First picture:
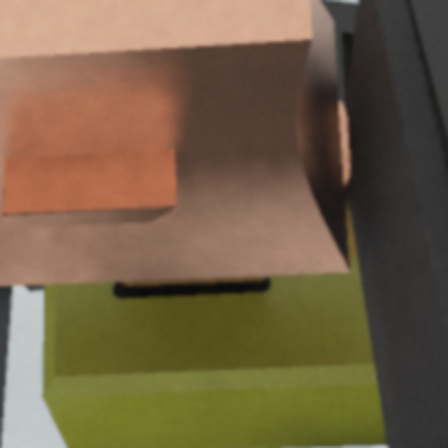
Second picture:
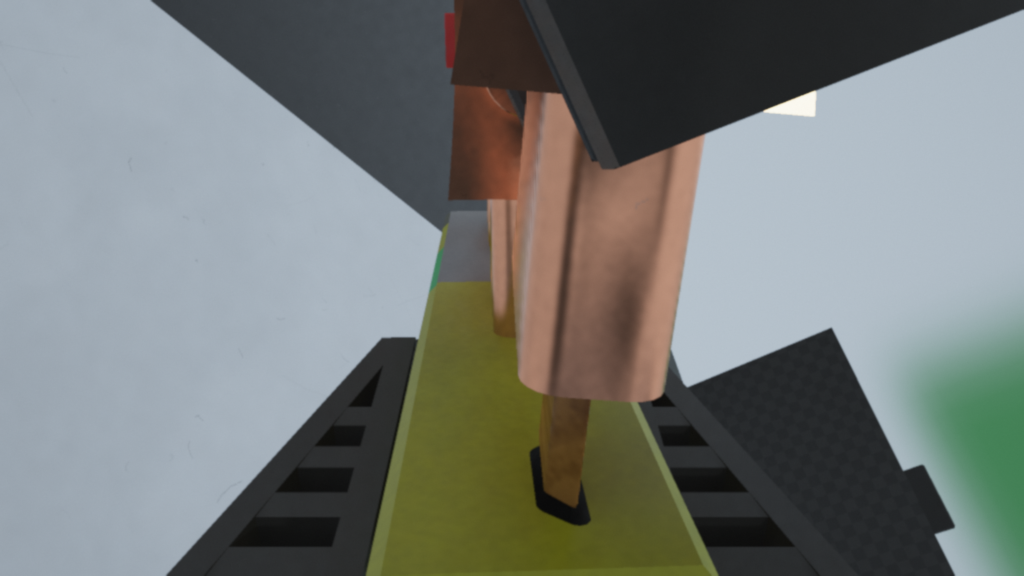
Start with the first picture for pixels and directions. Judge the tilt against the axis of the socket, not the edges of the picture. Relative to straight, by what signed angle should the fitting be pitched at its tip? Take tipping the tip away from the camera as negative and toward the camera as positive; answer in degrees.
+5°

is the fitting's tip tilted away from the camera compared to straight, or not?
yes

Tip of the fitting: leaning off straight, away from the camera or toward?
Away

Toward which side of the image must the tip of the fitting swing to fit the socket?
Left

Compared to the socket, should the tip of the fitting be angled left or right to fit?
Left.
